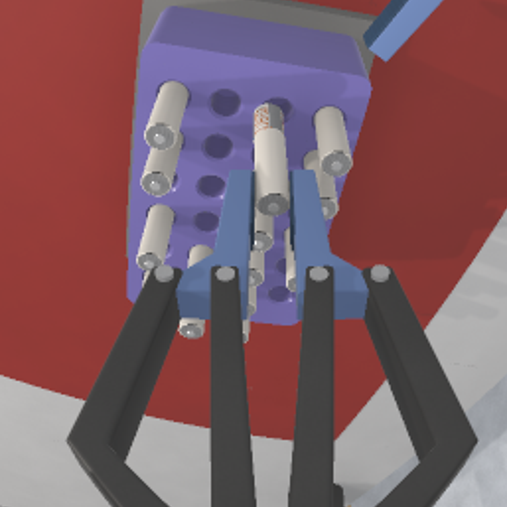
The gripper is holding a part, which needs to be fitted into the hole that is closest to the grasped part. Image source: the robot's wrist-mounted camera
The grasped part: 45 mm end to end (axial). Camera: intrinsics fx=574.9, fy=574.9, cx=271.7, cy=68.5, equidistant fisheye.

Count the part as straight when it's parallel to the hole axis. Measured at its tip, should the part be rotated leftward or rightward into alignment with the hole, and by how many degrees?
Rightward, 2°
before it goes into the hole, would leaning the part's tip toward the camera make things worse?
yes
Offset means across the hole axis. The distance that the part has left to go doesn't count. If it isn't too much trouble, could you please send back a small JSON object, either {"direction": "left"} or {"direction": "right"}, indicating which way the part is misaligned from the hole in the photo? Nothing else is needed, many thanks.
{"direction": "left"}
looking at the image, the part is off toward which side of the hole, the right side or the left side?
the left side
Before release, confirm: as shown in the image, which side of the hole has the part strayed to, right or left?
Left
